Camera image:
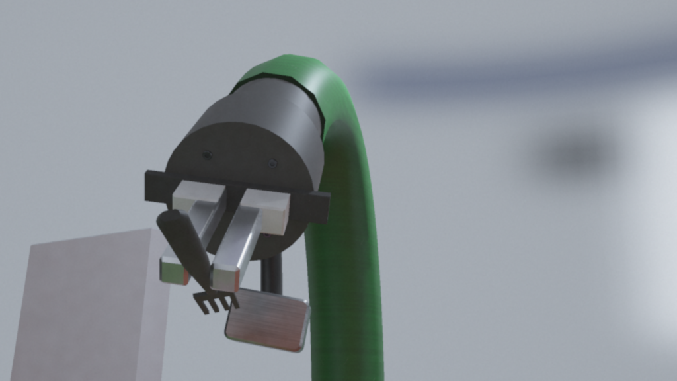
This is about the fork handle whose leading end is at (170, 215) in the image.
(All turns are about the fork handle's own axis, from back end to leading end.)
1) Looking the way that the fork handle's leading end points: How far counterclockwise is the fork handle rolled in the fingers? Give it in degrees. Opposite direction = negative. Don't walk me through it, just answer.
-19

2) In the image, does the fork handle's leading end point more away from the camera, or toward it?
Toward
